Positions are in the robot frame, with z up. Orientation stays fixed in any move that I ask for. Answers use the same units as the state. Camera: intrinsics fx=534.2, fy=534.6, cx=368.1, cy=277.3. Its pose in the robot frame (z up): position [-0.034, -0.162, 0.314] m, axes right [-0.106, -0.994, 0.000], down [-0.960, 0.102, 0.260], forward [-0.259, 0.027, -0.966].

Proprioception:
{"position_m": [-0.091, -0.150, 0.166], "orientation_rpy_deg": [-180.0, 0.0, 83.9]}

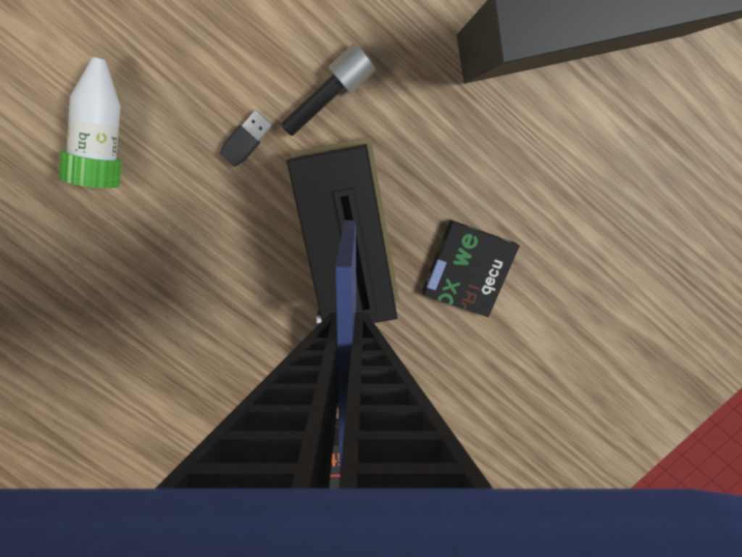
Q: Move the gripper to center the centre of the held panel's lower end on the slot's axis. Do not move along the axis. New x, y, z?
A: [-0.091, -0.150, 0.166]
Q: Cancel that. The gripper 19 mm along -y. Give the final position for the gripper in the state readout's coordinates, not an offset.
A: [-0.091, -0.169, 0.166]
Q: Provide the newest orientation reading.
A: [-180.0, 0.0, 83.9]
